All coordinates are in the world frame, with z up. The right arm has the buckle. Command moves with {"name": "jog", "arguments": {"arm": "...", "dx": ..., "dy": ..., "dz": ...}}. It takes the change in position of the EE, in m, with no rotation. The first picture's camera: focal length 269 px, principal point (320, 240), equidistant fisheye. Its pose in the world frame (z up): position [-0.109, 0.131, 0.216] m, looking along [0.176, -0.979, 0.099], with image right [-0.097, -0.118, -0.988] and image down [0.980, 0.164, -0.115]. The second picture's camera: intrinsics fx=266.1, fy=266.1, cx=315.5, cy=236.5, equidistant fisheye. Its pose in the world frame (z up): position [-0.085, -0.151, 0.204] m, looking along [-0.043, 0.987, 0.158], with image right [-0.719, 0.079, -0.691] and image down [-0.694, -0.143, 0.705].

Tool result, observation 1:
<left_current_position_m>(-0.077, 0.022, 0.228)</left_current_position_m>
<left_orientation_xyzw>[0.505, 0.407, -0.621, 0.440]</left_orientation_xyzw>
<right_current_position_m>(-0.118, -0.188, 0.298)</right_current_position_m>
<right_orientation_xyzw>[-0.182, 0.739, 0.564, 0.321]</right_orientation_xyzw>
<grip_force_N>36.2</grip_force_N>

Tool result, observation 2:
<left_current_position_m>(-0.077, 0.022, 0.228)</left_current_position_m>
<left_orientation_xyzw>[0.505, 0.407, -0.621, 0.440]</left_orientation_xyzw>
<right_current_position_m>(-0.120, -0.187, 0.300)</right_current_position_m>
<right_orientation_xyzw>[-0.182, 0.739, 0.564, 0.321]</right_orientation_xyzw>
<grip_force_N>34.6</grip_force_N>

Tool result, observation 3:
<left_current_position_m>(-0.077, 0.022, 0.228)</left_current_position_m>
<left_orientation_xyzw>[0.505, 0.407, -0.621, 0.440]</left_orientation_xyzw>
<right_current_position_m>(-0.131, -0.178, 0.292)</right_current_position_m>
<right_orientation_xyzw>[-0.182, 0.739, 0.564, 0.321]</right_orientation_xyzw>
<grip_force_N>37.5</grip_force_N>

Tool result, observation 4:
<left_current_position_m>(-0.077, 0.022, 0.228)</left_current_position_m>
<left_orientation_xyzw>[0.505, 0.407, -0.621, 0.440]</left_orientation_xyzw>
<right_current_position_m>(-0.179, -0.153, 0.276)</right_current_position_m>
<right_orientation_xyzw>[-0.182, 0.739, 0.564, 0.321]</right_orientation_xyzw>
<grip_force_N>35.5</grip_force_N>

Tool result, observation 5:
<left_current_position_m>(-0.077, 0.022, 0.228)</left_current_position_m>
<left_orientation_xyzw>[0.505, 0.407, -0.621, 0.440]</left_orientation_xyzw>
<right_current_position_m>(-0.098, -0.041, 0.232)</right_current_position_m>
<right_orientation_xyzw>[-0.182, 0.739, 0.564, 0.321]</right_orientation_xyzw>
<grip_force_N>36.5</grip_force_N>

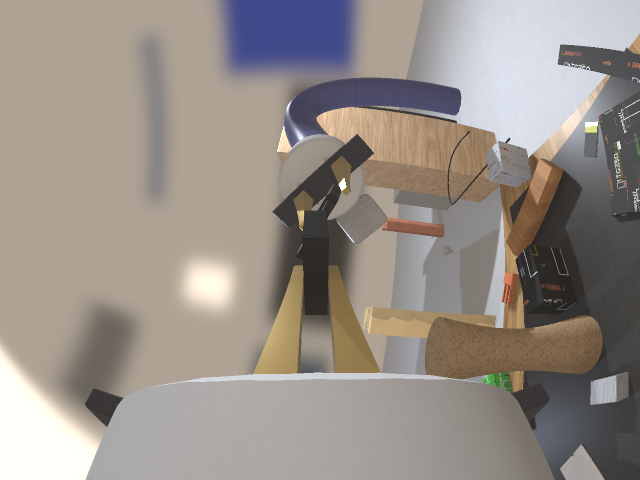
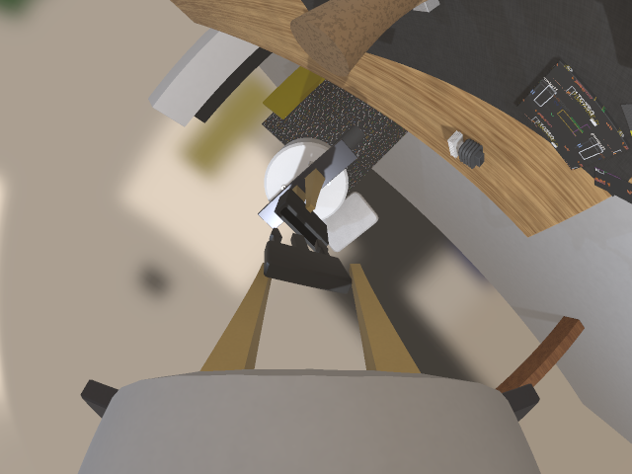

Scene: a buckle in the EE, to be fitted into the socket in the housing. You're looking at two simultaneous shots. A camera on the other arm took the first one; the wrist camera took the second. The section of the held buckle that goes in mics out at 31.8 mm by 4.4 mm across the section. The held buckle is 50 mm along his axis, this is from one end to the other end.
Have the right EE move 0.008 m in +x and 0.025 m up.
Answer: {"name": "jog", "arguments": {"arm": "right", "dx": 0.008, "dy": 0.000, "dz": 0.025}}

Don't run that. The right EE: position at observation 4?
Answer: (-0.179, -0.153, 0.276)
